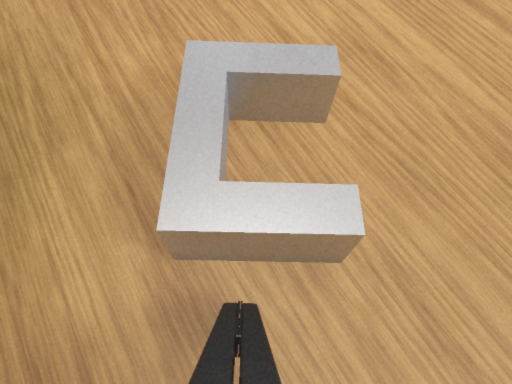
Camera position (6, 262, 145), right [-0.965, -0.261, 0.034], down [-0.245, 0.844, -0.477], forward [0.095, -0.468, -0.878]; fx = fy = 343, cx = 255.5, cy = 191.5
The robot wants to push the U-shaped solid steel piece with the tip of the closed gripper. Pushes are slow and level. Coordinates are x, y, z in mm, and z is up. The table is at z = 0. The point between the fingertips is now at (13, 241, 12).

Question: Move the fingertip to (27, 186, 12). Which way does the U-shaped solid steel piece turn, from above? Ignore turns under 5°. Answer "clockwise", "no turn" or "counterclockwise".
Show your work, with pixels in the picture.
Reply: The push goes from (240, 310) to (243, 179).
In the picture, it goes mostly up.
The center of mass is at (243, 145). Projected to the push's height, it's at (243, 152).
The push's line passes through the center of mass.
Pushing up, through the center of mass, slides it with almost no turn.
Answer: no turn

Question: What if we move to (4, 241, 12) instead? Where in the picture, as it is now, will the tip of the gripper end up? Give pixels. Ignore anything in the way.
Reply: (264, 317)

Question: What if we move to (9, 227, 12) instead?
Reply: (260, 277)

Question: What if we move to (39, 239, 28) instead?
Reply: (167, 274)
